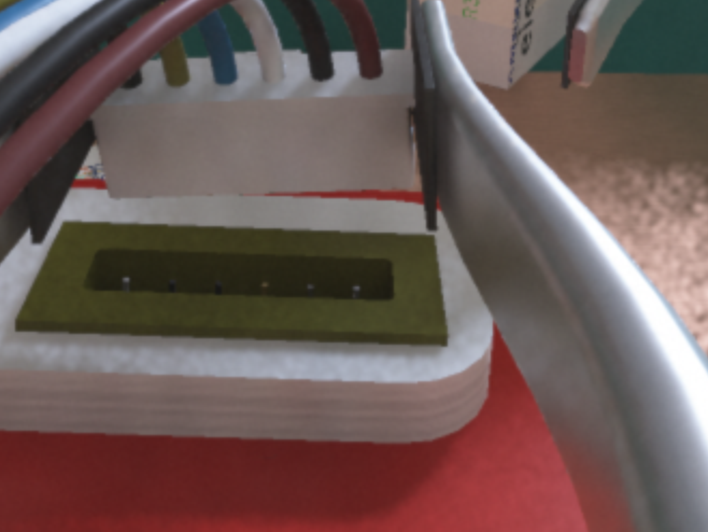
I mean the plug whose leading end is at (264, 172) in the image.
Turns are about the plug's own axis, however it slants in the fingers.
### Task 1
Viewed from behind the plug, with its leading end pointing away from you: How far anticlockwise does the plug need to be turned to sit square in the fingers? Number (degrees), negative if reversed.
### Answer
3
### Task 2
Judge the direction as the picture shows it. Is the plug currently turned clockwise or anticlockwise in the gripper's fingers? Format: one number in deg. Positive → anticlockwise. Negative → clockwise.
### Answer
-3
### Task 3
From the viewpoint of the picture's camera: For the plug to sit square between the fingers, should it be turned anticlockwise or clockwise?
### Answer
anticlockwise
